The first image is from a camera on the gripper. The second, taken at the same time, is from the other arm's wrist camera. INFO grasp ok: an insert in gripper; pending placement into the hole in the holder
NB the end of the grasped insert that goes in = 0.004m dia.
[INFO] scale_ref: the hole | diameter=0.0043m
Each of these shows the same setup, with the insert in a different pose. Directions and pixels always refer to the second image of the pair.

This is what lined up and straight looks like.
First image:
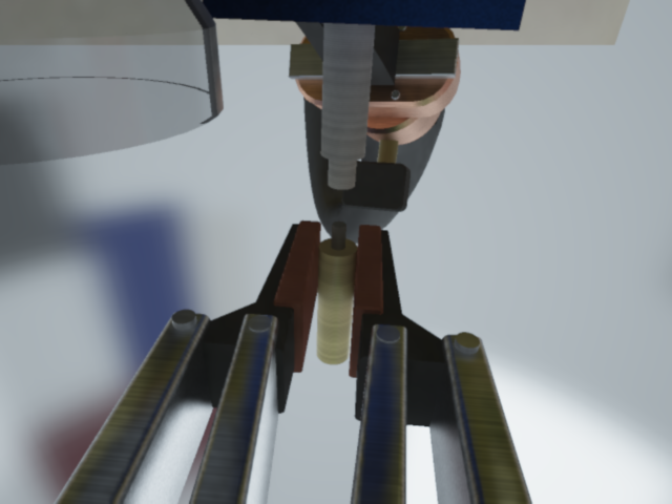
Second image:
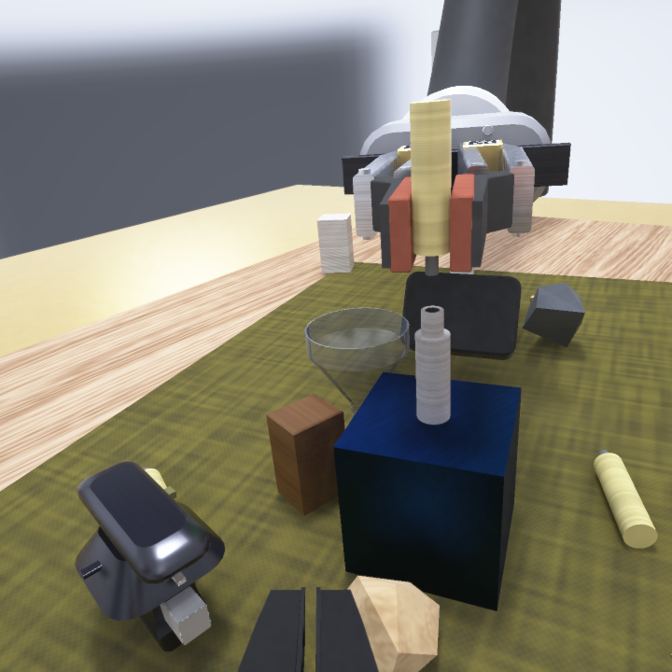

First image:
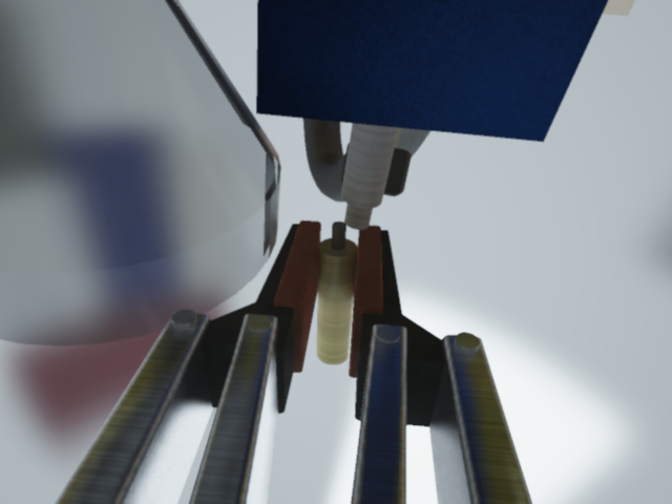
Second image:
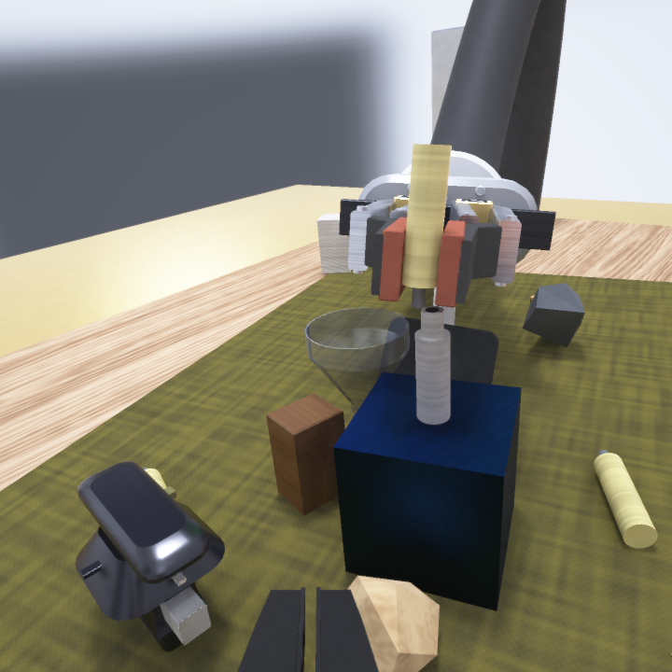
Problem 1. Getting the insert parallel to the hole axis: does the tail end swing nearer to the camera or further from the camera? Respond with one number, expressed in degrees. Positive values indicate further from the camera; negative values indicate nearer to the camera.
-7
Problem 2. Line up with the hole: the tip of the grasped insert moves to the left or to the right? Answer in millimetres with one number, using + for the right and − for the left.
+4.6
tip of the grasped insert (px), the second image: (417, 306)
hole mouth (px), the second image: (432, 309)
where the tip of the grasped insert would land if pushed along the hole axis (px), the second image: (417, 307)

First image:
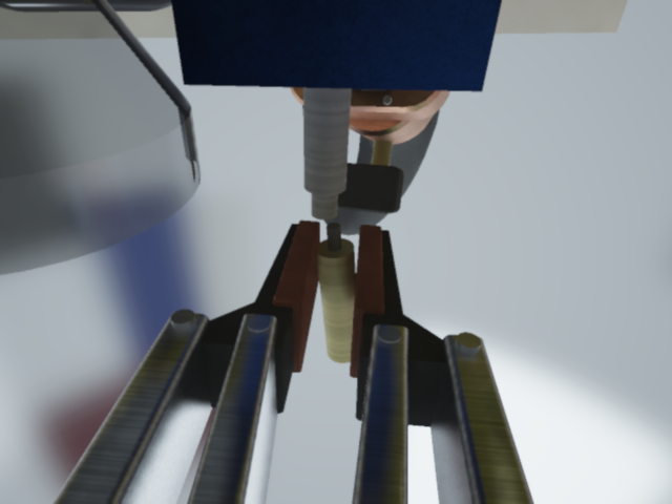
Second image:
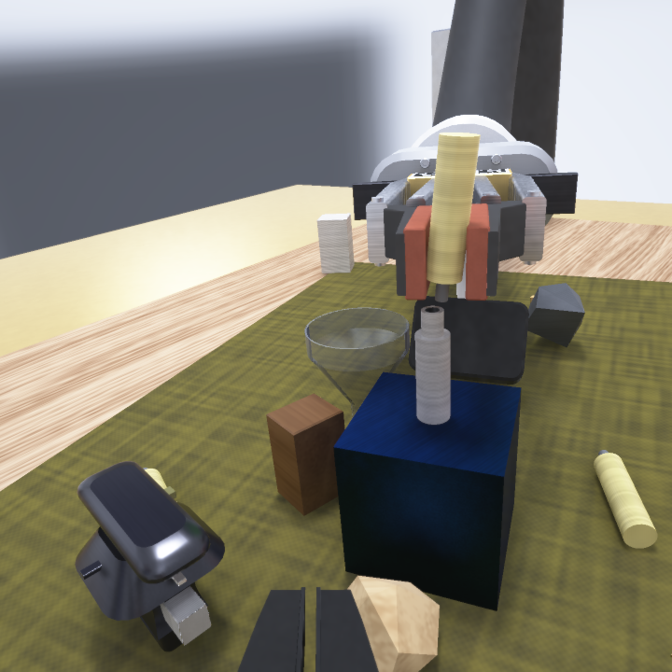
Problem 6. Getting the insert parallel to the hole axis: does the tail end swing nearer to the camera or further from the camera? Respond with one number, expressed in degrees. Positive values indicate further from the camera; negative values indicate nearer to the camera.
+1
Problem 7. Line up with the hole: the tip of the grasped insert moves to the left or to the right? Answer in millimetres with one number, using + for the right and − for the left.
-2.7
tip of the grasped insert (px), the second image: (441, 300)
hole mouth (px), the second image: (432, 309)
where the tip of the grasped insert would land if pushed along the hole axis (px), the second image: (441, 309)
